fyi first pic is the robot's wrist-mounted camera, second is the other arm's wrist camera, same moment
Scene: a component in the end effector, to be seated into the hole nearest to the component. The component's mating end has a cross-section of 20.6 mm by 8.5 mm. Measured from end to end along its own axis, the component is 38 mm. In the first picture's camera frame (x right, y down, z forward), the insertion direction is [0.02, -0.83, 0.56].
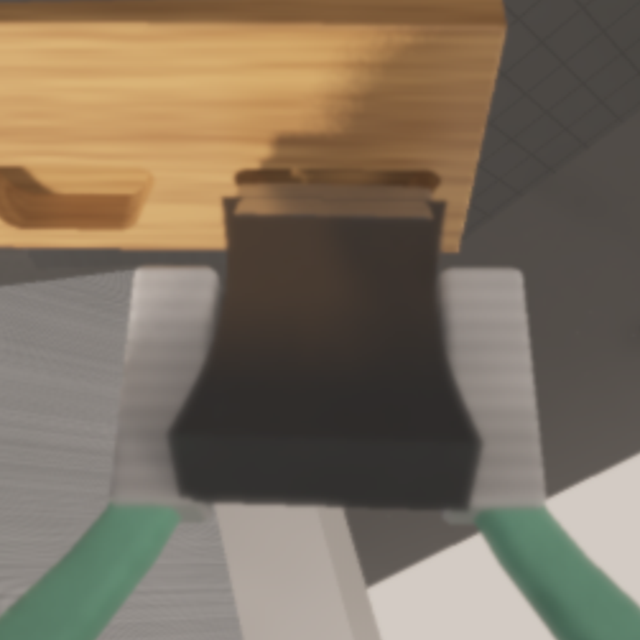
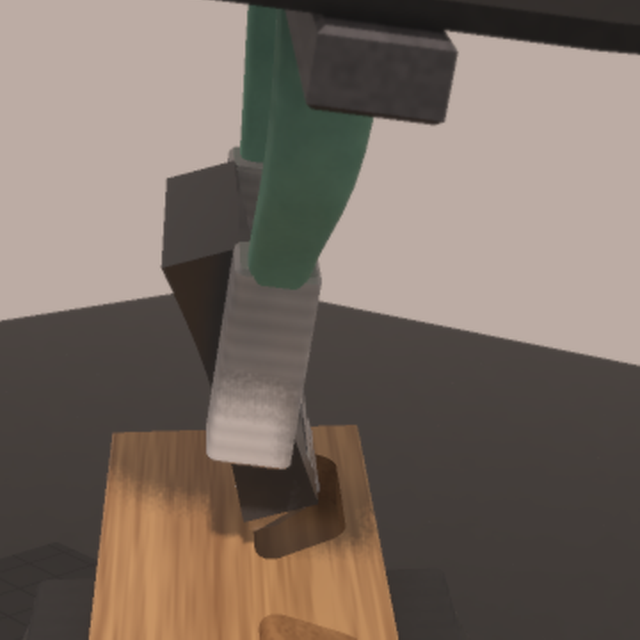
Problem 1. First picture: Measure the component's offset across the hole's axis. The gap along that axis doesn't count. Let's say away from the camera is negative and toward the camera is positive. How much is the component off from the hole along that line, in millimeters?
+1 mm
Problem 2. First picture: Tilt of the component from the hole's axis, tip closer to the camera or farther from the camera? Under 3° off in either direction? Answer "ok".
farther
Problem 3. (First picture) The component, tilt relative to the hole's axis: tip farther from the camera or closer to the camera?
farther
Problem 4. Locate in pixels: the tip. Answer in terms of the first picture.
(334, 201)
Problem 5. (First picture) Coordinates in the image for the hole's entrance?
(336, 202)
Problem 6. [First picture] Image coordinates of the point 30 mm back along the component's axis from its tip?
(326, 399)
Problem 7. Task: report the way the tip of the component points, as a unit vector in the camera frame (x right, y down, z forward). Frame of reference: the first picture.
[0.04, -0.67, 0.74]
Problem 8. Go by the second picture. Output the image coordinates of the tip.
(288, 492)
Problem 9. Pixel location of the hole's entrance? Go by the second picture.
(296, 496)
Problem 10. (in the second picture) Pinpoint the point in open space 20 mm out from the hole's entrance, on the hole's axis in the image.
(292, 344)
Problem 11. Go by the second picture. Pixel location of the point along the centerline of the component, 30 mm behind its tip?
(219, 271)
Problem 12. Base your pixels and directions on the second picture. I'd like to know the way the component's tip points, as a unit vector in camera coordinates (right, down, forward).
[0.28, 0.92, 0.26]
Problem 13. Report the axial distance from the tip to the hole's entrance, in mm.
1 mm
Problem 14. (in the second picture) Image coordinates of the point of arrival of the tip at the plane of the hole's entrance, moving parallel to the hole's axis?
(288, 497)
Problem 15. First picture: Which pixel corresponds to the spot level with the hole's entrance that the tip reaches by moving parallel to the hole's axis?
(334, 196)
